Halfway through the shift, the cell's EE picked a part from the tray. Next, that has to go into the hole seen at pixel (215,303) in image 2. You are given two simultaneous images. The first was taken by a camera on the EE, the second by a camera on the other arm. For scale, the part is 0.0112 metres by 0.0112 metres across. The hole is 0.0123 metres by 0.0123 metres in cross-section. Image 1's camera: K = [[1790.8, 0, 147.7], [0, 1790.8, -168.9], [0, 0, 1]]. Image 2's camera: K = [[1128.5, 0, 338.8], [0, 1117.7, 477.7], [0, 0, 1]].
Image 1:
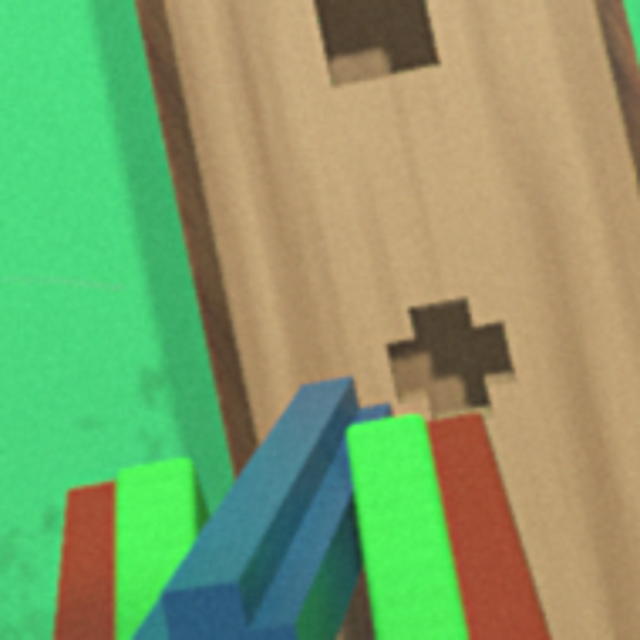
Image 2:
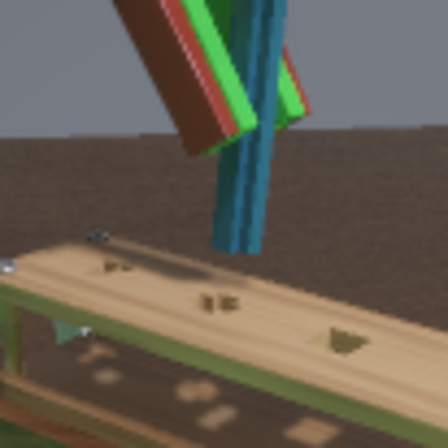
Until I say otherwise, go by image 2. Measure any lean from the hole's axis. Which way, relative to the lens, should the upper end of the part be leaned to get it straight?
Toward the lens
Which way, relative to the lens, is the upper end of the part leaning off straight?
Away from the lens
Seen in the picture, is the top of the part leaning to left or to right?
right
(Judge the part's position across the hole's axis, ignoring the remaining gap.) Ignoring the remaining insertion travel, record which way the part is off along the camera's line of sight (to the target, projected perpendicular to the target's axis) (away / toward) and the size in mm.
Away, 11.4 mm
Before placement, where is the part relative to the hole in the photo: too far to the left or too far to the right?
It's too far to the right.
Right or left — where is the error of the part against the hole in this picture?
Right
